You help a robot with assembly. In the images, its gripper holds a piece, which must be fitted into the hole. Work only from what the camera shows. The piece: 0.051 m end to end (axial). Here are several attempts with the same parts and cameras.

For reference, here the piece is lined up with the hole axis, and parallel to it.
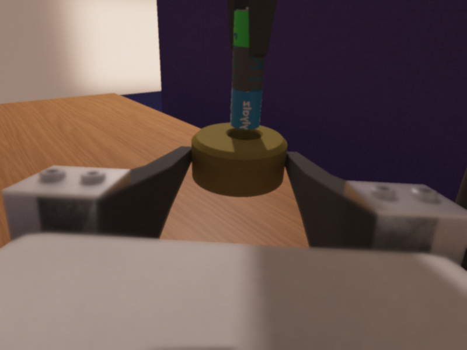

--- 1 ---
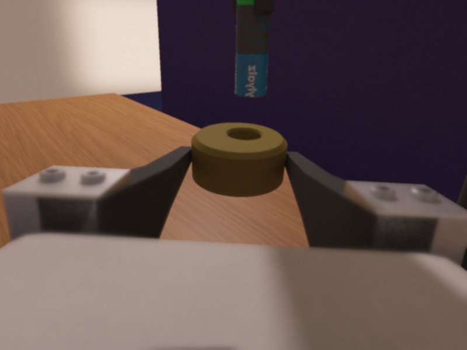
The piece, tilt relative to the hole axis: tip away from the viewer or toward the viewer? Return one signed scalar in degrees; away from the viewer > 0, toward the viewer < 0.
-1

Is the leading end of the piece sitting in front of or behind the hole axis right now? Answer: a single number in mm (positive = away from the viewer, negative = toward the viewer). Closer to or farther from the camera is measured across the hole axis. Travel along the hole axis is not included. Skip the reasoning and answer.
-1.8

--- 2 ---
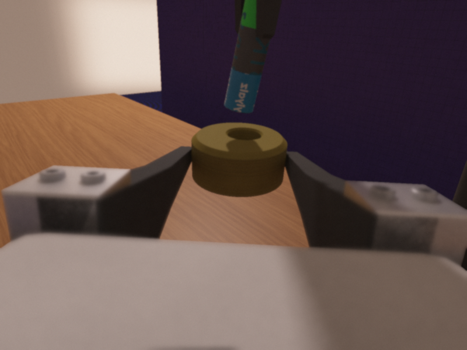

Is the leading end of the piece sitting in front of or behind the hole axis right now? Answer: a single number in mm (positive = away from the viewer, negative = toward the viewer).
3.0

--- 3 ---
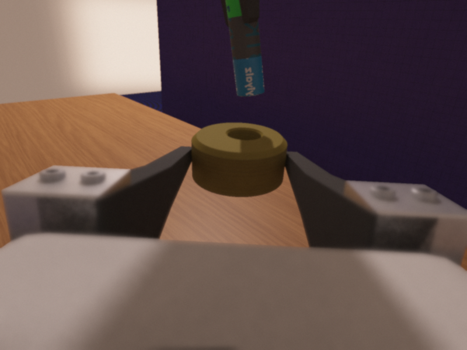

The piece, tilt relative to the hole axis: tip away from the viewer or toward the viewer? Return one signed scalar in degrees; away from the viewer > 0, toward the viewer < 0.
-4

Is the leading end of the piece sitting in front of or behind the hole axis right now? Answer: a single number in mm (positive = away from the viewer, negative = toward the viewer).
16.7

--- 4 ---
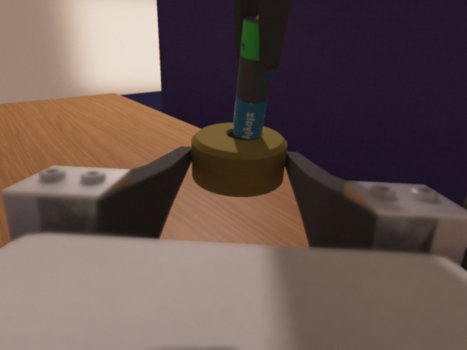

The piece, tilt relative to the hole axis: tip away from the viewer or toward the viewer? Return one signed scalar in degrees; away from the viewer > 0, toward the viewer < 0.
8

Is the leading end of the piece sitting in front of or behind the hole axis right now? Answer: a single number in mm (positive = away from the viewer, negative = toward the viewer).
-2.5

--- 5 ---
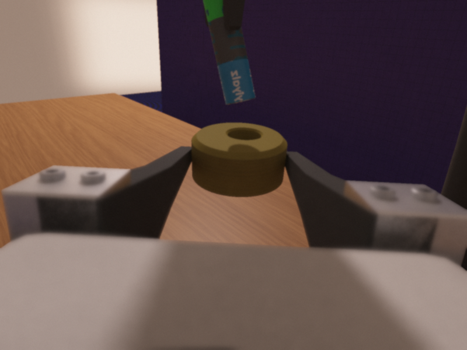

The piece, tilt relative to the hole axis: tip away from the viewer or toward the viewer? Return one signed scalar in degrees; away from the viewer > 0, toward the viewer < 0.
-14

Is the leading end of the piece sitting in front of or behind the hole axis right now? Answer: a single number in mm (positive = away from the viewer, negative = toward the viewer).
-0.5
